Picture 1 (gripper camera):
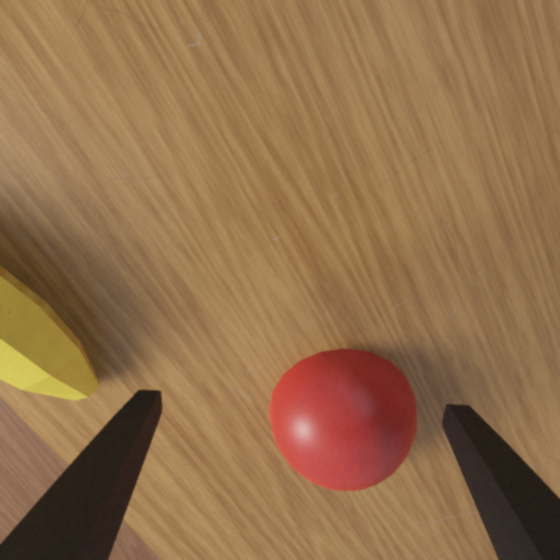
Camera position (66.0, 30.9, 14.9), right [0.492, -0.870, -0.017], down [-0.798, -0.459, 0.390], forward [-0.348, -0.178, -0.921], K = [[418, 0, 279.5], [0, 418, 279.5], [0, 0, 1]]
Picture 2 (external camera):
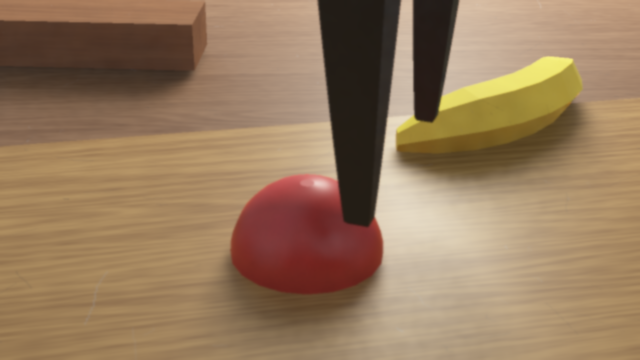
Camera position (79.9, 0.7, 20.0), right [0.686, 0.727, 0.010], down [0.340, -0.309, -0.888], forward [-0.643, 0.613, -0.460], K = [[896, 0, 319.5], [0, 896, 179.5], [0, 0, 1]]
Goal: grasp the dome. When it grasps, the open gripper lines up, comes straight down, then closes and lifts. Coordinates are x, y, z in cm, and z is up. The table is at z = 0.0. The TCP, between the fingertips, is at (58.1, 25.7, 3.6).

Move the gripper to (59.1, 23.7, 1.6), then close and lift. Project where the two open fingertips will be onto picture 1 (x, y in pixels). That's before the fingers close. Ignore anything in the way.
(234, 368) and (483, 380)

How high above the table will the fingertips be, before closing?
1.6 cm

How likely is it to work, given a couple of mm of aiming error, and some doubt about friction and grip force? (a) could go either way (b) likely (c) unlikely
c
